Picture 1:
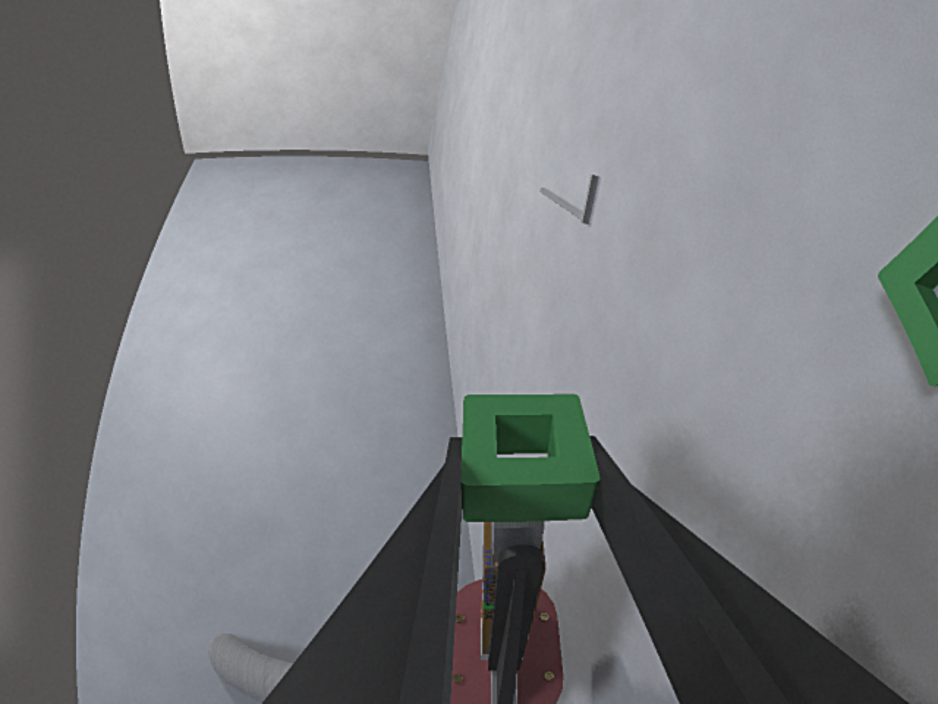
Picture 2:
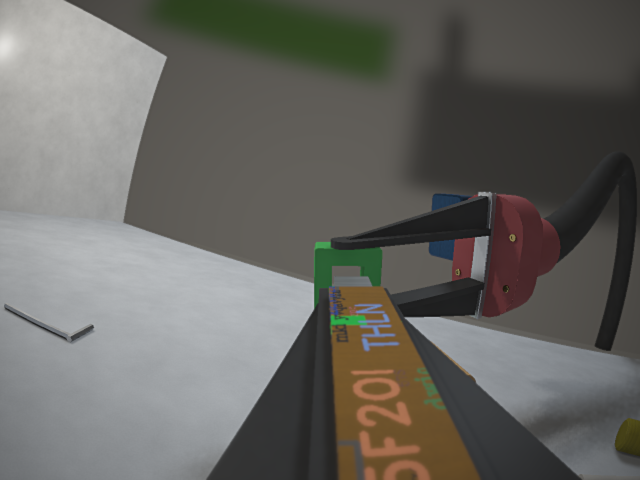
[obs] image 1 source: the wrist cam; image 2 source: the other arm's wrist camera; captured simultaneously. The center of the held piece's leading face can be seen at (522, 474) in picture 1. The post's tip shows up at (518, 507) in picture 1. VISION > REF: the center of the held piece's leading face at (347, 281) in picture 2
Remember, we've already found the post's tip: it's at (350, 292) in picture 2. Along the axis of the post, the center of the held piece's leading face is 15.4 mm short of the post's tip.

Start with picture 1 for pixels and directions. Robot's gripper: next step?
It's lined up and straight, so guide it straight on.
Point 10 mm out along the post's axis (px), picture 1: (520, 486)
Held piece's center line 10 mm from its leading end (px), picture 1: (525, 449)
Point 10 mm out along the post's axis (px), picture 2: (348, 284)
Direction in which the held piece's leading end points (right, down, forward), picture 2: [-0.01, 0.19, -0.98]
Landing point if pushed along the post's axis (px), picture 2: (350, 292)
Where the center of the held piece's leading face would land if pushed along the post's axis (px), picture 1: (518, 507)
